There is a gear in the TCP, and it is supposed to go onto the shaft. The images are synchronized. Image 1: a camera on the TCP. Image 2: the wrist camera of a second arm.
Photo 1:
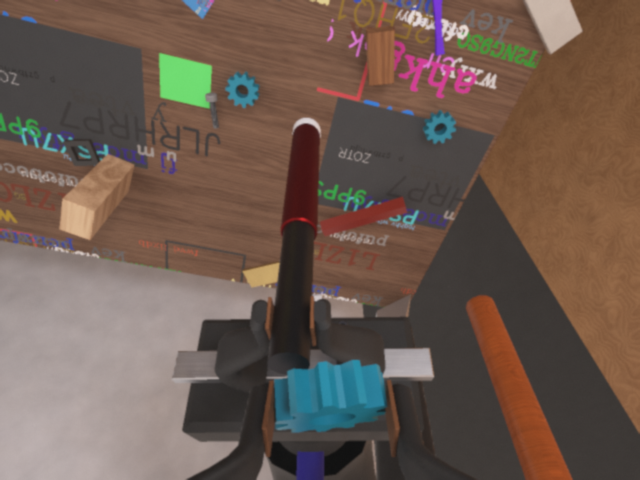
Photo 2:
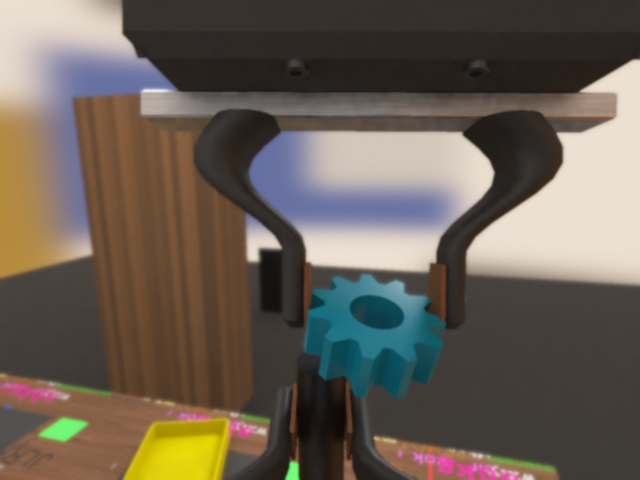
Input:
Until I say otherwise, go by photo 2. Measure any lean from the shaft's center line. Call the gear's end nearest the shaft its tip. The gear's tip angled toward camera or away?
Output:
away
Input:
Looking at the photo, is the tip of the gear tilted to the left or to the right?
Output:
To the left.
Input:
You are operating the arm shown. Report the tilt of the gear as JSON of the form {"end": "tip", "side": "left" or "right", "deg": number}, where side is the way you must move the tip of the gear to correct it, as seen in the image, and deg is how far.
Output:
{"end": "tip", "side": "right", "deg": 7.6}
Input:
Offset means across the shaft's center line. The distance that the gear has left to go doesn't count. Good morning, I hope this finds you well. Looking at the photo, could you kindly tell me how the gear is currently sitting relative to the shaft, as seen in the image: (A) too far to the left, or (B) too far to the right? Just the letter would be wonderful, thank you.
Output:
B
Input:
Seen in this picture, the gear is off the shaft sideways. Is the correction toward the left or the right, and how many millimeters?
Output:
Toward the left, 11.3 mm
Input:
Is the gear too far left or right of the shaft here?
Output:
right
